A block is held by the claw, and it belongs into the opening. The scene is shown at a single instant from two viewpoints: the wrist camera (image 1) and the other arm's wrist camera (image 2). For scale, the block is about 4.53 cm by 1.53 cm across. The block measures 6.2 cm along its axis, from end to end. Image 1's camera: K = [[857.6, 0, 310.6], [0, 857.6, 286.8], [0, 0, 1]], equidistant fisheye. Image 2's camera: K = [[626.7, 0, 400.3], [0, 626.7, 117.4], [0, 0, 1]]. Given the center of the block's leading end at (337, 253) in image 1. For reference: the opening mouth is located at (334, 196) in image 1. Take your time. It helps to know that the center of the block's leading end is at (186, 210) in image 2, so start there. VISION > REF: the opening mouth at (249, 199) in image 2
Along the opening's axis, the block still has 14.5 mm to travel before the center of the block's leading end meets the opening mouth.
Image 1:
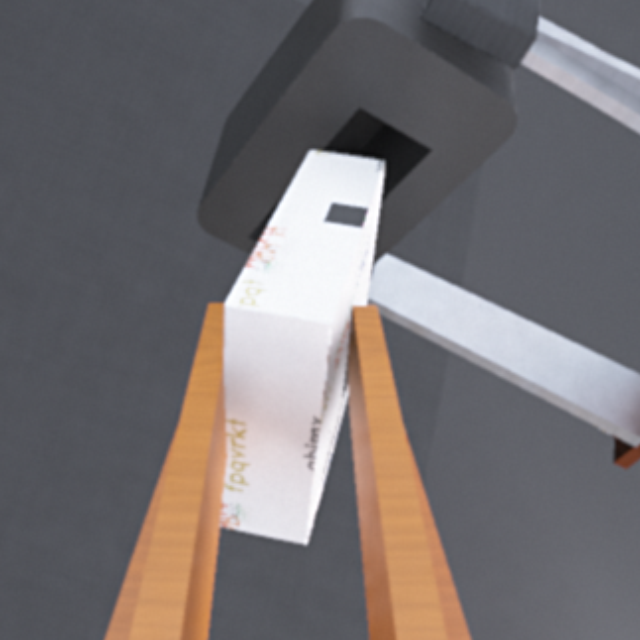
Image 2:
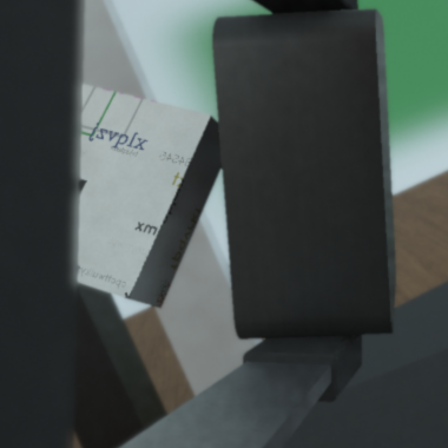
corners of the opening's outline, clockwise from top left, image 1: (359, 107), (432, 150), (313, 270), (247, 237)
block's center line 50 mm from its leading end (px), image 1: (286, 390)
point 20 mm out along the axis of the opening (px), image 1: (324, 261)
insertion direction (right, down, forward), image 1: [0.12, -0.75, 0.65]
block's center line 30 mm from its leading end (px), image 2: (83, 181)
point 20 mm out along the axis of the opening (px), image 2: (168, 202)
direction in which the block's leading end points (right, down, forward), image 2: [0.95, 0.21, -0.23]
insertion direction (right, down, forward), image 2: [1.00, -0.05, -0.02]
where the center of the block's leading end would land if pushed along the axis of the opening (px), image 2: (246, 208)
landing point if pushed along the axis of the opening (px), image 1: (343, 206)
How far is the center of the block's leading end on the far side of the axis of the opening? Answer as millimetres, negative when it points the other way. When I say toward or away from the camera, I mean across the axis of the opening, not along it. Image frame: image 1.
2.8
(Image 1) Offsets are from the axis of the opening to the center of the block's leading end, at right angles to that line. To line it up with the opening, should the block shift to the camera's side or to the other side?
the camera's side
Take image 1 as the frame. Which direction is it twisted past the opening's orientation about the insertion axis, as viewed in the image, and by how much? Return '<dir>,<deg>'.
counterclockwise,30
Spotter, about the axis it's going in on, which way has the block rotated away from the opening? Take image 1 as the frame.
Counterclockwise
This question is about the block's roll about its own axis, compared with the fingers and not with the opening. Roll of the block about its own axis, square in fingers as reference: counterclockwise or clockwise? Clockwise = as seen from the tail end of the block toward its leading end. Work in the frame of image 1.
clockwise
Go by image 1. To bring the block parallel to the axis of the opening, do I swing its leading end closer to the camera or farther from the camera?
closer
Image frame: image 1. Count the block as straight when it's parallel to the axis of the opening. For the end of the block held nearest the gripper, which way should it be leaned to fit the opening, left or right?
right
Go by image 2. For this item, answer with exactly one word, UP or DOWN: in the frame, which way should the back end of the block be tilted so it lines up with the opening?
DOWN
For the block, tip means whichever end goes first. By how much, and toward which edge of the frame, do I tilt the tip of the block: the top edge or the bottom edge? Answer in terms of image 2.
16° toward the top edge
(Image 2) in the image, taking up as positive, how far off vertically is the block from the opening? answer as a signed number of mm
-2.1 mm
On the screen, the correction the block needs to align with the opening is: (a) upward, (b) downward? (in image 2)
(a) upward
